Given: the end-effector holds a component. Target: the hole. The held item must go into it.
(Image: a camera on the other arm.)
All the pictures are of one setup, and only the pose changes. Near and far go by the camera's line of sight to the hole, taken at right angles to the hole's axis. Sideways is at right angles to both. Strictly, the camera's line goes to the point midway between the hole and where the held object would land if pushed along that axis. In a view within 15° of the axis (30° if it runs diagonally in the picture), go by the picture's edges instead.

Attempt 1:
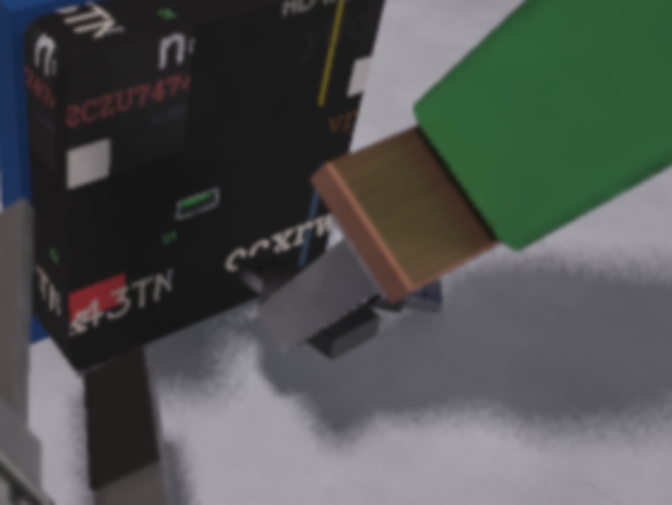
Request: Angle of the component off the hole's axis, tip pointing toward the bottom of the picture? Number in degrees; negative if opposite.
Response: 6

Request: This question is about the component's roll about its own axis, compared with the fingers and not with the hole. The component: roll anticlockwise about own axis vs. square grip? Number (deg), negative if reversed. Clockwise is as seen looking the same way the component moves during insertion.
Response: 0

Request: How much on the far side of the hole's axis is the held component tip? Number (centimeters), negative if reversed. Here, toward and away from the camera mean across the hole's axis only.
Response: 0.86

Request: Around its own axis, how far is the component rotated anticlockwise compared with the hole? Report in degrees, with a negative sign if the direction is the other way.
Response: 0

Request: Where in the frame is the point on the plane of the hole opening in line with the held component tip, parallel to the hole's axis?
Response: (209, 218)

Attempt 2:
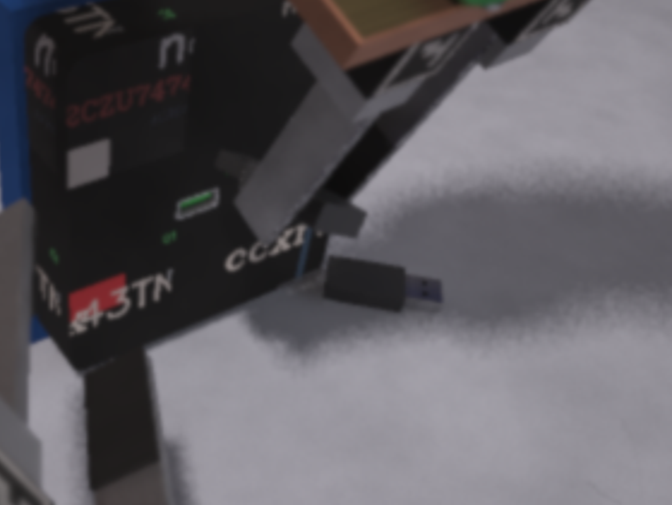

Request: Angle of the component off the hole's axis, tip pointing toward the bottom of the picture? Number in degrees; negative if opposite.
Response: 8

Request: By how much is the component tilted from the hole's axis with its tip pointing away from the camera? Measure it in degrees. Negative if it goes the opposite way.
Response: 5

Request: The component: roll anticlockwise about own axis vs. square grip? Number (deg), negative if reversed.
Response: -28

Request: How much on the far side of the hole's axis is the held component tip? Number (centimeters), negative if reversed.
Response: -1.49

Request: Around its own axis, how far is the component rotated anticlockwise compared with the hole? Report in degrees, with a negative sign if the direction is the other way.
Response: -28

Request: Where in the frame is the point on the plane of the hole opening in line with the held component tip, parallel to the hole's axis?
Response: (208, 140)

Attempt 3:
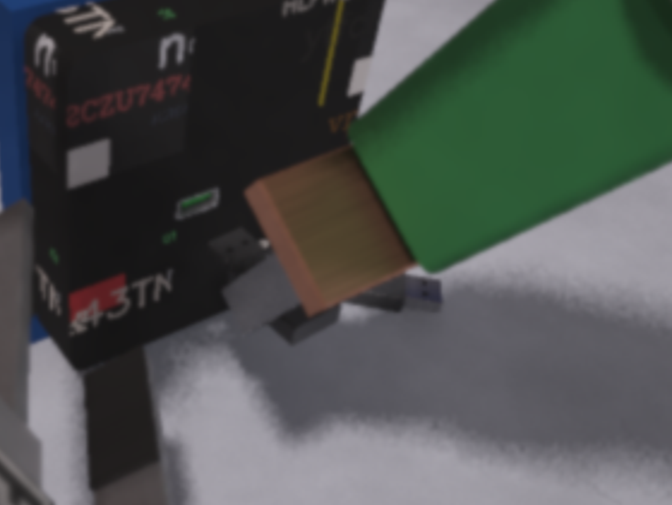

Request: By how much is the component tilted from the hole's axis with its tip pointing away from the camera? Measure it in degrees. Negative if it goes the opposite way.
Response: -3

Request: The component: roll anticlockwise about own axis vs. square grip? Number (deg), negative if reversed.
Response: 0

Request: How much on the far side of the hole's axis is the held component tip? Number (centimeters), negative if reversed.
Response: 0.80

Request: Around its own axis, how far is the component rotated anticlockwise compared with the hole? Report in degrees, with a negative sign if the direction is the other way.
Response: 1

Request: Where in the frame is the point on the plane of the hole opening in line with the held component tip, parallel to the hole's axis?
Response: (204, 221)

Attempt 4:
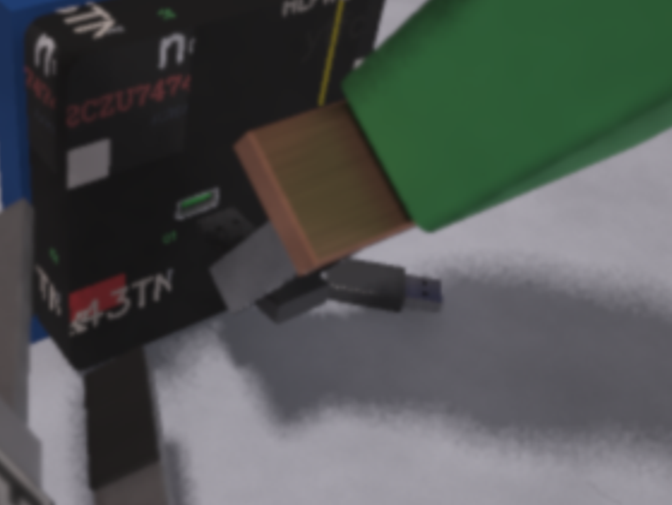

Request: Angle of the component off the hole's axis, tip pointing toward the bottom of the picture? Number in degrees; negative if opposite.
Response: 0

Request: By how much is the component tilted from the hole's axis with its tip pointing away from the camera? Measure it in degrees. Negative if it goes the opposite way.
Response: 0

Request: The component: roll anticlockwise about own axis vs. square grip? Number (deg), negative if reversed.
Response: 0

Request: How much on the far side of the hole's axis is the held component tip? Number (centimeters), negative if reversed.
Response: 0.00

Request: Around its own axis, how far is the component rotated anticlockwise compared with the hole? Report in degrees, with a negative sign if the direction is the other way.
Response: 0

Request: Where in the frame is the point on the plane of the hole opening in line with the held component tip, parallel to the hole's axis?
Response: (197, 203)

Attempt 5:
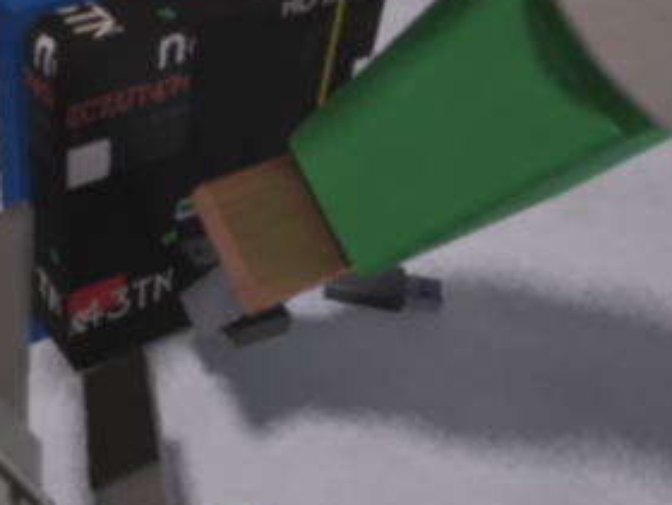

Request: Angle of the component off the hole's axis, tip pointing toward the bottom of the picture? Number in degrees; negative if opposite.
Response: -6

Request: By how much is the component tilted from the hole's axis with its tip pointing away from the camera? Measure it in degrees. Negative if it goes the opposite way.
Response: 4

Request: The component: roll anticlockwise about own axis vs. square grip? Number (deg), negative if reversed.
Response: 1

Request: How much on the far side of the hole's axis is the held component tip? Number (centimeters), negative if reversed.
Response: 1.16

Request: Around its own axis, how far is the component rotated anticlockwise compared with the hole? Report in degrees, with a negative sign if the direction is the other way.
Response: 1

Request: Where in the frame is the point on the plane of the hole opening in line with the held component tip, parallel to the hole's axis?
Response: (195, 241)
